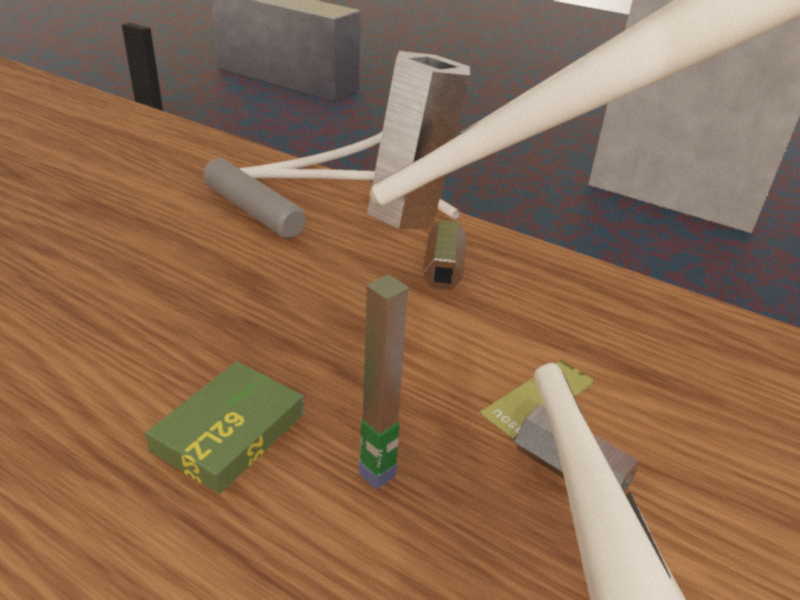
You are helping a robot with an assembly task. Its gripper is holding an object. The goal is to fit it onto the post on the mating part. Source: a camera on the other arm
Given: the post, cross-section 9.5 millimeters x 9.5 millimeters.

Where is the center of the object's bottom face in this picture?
(401, 214)
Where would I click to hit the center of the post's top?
(387, 286)
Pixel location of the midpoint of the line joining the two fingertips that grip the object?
(393, 184)
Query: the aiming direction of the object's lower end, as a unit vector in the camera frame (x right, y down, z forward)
[-0.19, 0.85, 0.49]
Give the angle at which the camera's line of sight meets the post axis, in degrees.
55°
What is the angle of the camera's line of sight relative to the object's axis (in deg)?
67°
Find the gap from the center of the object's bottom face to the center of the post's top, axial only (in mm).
27 mm
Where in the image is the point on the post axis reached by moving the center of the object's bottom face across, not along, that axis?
(391, 209)
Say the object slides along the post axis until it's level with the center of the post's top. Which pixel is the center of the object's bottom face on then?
(396, 292)
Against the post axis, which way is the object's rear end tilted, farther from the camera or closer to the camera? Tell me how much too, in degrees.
farther, 6°
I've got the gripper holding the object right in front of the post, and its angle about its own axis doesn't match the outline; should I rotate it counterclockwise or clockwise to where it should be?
Rotate it 12° clockwise.
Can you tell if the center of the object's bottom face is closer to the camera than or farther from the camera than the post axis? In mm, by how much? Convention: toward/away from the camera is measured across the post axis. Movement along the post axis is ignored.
closer, 3 mm
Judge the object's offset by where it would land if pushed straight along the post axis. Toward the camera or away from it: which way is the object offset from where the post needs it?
Toward
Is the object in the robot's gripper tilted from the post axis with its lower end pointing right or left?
left
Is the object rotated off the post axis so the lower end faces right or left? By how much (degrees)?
left, 8°
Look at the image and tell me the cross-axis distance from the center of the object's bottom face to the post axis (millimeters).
4 mm
